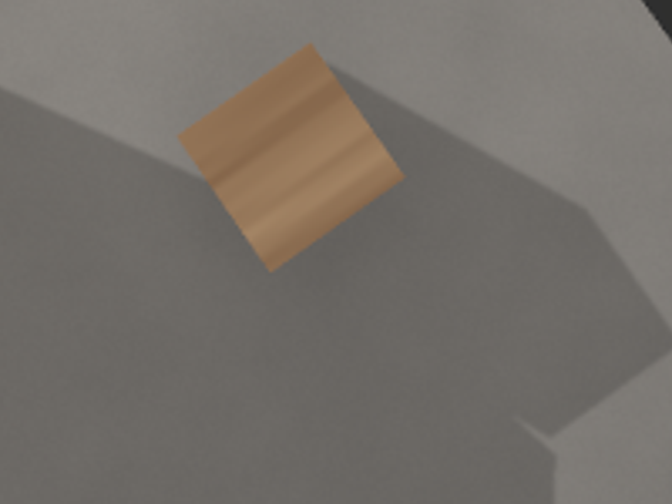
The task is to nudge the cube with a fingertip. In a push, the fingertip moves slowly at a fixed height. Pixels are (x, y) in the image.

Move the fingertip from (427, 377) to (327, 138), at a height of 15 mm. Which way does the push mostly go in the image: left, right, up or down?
up

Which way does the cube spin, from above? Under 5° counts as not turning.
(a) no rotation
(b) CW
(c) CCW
c
